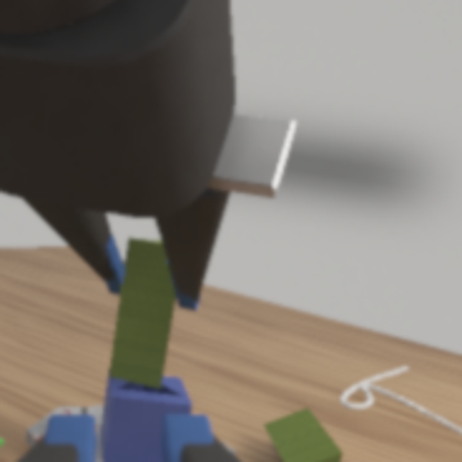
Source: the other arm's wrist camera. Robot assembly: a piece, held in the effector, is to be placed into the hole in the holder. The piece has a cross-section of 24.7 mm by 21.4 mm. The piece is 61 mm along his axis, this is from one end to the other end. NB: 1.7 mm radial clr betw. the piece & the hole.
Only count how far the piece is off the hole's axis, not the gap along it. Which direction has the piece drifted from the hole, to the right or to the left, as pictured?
It has drifted to the left.

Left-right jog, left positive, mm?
-5 mm

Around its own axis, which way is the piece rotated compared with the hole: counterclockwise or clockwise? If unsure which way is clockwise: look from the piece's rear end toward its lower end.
Clockwise

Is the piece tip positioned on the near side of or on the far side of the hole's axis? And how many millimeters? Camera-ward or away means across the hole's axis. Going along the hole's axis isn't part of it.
Hard to tell from this view: somewhere between 12 mm to the near side and 5 mm to the far side. A closer look or another angle would help.

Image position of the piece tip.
[139, 380]

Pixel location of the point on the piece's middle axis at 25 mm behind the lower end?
[147, 324]

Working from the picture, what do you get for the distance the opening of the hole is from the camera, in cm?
34.5 cm

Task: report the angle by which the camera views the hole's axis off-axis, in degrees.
73

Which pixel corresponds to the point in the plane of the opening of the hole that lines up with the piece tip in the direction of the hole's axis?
[138, 385]
